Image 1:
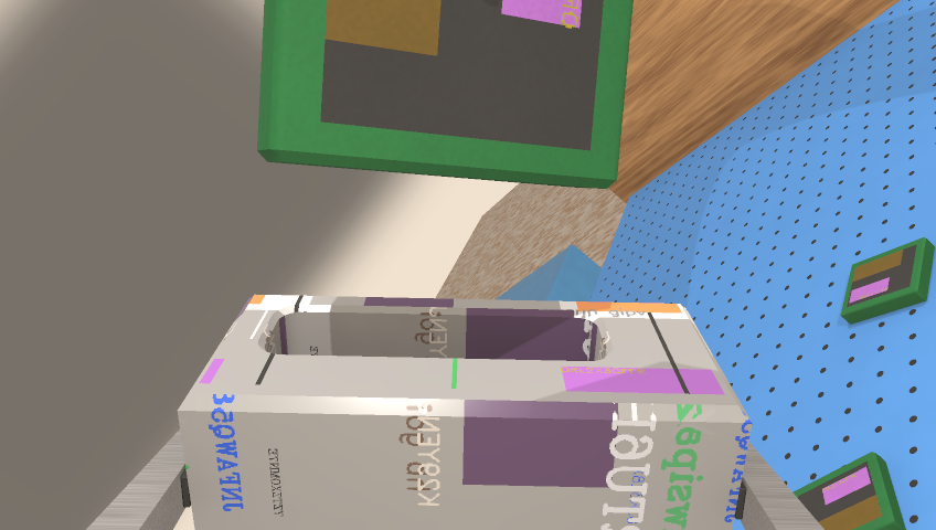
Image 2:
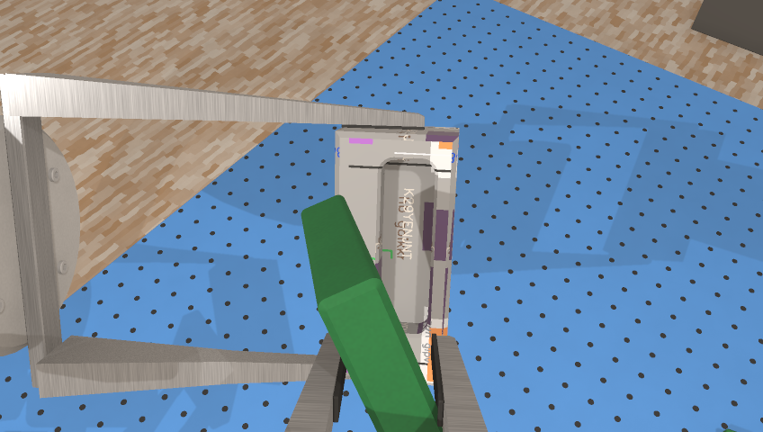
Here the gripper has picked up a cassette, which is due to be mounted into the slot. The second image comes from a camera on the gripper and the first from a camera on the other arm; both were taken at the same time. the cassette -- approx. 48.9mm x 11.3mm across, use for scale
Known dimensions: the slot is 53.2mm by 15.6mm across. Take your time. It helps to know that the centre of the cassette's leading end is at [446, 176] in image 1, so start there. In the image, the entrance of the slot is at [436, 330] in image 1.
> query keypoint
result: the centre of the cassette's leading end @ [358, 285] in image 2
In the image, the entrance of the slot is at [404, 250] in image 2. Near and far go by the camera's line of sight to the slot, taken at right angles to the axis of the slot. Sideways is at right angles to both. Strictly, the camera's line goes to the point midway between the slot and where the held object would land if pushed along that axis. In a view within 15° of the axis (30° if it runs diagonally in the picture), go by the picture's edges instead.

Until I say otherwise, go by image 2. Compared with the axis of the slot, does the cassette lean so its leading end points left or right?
left
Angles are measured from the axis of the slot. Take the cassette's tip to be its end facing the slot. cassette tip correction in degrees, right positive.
17
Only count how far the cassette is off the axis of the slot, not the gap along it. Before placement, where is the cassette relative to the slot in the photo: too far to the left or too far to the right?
It's too far to the left.
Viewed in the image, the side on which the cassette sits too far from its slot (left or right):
Left
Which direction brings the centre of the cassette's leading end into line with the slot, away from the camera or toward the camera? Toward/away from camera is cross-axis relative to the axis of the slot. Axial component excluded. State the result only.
toward
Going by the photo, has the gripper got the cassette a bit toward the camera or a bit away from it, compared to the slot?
A bit away from the camera, 4.5 mm.
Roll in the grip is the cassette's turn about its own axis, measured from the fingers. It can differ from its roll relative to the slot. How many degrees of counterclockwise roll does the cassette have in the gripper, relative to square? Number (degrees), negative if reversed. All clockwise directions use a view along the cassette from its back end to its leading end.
+23
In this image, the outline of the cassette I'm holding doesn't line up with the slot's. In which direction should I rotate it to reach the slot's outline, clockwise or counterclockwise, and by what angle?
Clockwise, 24°.
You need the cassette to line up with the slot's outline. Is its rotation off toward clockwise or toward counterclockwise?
It's off toward counterclockwise.
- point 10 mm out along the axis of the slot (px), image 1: [437, 273]
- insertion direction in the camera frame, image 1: [-0.02, 0.92, 0.38]
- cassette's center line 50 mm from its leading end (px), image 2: [396, 393]
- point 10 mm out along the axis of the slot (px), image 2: [401, 260]
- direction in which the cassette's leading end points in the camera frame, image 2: [-0.17, -0.28, 0.94]
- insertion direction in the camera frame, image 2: [0.13, -0.23, 0.97]
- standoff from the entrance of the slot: 28.3 mm
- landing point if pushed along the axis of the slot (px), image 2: [373, 253]
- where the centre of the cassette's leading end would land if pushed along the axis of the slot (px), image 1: [444, 359]
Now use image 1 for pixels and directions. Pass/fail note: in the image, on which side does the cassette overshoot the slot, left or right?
Right
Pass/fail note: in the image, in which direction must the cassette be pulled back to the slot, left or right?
Left
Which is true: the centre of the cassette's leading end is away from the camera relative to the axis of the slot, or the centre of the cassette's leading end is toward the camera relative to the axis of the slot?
toward
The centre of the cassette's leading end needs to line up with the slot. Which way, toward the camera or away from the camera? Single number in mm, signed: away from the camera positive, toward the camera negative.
+9.2
